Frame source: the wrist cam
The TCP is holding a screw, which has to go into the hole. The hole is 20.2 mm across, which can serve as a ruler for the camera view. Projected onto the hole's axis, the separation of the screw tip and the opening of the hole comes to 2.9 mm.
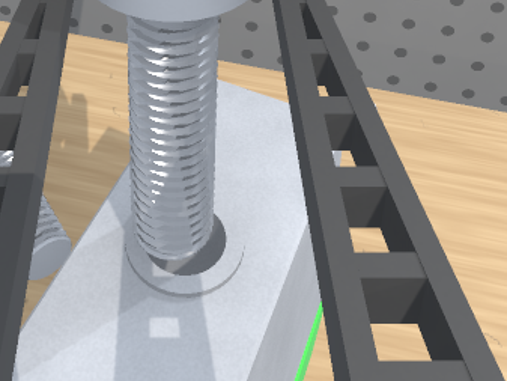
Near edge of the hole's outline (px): [184, 275]
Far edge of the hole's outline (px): [184, 201]
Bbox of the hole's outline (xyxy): [143, 201, 226, 275]
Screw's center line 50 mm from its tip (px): [172, 68]
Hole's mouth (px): [184, 237]

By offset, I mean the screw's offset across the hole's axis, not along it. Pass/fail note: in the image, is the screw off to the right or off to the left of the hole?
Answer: Off to the left
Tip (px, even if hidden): [172, 225]
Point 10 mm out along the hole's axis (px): [185, 208]

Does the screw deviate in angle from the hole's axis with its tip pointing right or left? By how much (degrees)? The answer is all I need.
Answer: 0 deg
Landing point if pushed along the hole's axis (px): [172, 233]
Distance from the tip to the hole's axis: 3.2 mm
